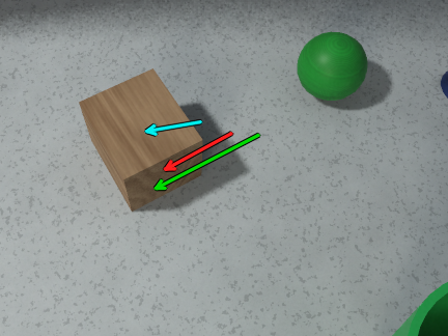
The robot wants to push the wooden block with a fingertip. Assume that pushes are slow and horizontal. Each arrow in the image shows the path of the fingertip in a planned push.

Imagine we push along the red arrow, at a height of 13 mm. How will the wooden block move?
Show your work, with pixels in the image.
The push goes from (231, 133) to (165, 169).
In the image, it goes mostly left.
The center of mass is at (142, 140). Projected to the push's height, it's at (143, 148).
The push's line passes below the center of mass.
Pushing left, below the center of mass, turns it clockwise.
Answer: It slides, and turns clockwise by about 40° (seen from above).
